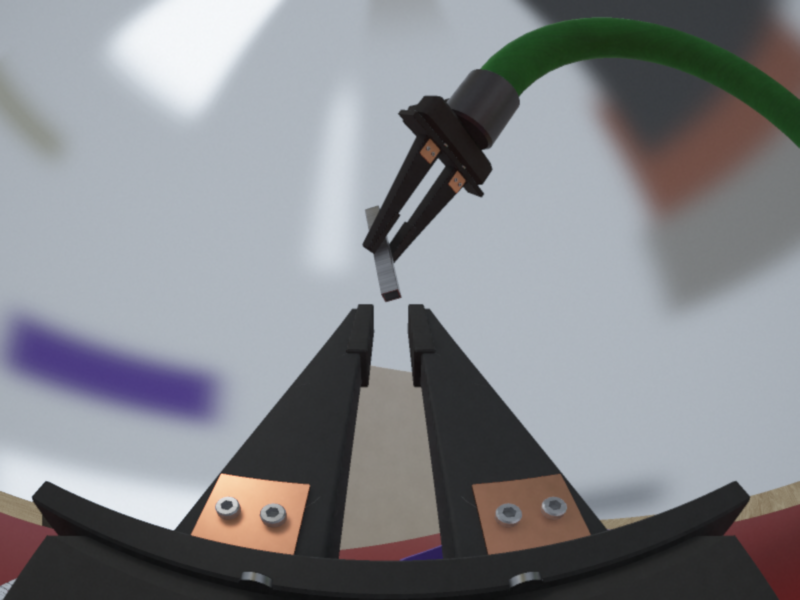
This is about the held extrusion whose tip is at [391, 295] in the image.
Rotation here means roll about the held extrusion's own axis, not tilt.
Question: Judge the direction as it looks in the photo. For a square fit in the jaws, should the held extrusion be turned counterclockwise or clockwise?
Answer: Counterclockwise
